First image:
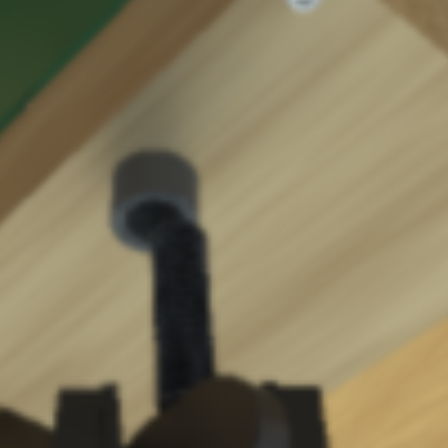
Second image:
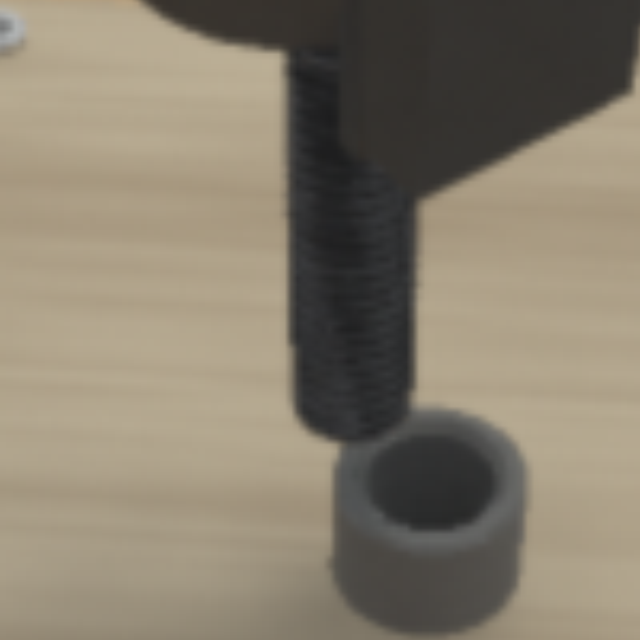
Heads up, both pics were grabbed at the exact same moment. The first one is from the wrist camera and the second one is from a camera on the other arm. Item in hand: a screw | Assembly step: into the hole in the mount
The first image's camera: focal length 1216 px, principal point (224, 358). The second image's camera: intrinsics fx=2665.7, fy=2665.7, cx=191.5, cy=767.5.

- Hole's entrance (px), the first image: (154, 225)
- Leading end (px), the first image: (178, 237)
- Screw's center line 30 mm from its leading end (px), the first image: (187, 415)
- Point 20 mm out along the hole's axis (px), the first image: (153, 333)
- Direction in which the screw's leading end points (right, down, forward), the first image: [-0.06, -0.79, 0.61]
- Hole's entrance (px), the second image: (430, 474)
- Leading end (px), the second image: (352, 403)
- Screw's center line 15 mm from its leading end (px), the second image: (352, 222)
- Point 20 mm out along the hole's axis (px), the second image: (443, 248)
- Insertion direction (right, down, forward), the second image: [0.03, 0.58, 0.81]
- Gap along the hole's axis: 6 mm
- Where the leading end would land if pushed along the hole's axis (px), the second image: (351, 469)
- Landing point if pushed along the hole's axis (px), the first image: (178, 205)
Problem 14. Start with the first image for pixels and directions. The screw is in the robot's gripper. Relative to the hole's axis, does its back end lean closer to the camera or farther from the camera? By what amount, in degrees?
0°
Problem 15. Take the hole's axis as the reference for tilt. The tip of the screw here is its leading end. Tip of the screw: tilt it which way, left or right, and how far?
2° to the right
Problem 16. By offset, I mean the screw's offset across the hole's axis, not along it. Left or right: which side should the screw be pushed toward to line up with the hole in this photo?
left
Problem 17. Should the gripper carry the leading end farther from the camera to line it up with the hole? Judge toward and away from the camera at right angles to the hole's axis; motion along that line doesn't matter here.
Yes
